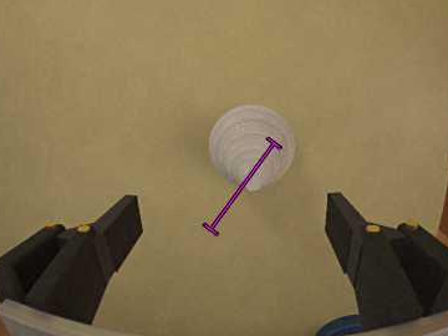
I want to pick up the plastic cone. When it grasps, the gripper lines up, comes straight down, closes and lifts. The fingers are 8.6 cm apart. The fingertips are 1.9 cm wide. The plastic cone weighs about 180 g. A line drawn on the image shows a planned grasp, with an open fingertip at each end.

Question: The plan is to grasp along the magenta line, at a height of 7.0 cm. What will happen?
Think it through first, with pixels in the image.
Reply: Open fingertips: (210, 229) and (274, 143)
Way in: clear.
The fingers overlap it by 2.4 cm from their tips.
Width at the pads: 2.8 cm
Once gripped, the pads press on it about 20° from head-on.
Weight: about 180 g
Center of mass: (252, 155), 0.1 cm horizontally from the middle of where it's gripped
The pads can hold that.
Answer: It's held firmly, and lifts cleanly.
